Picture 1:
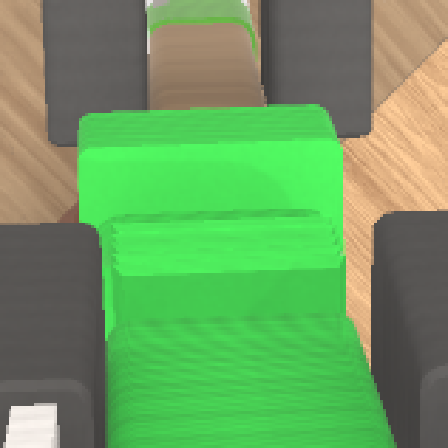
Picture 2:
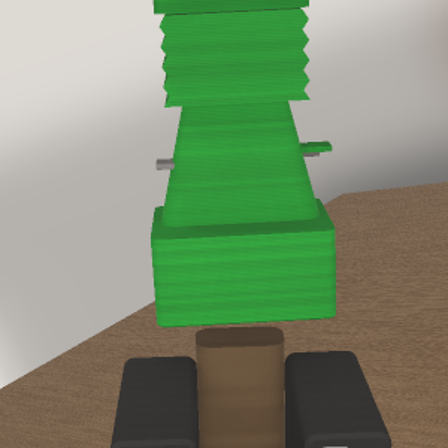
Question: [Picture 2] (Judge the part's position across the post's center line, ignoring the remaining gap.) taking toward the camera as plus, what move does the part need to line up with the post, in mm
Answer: +3 mm
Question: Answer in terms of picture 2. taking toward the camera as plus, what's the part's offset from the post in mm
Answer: -3 mm
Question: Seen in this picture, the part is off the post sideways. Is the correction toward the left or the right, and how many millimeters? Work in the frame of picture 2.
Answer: Toward the left, 1 mm
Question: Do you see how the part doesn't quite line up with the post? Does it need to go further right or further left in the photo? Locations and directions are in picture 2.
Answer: It needs to go further left.
